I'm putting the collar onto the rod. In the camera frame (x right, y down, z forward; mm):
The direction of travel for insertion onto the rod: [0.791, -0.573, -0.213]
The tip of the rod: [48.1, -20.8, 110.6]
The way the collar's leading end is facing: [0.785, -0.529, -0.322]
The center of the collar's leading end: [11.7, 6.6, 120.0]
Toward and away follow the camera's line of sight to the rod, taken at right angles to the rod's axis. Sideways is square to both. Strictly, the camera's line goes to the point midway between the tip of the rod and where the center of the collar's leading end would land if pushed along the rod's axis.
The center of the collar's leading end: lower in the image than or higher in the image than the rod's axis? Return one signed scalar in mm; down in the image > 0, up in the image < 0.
1
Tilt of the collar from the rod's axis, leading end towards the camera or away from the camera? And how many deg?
Towards, 6°
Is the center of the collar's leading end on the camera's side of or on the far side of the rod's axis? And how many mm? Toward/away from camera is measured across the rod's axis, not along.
0 mm
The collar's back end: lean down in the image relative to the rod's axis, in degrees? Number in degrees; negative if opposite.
-2
